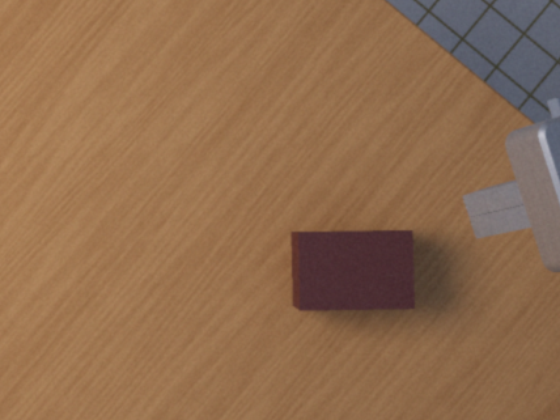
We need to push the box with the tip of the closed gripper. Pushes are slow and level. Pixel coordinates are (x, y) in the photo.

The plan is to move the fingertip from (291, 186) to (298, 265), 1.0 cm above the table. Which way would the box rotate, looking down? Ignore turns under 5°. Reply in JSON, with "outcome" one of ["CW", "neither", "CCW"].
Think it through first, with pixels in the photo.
In the photo, it goes mostly down.
The center of mass is at (350, 269).
The push's line passes left of the center of mass.
Pushing down, left of the center of mass, turns it counterclockwise.
Answer: {"outcome": "CCW"}
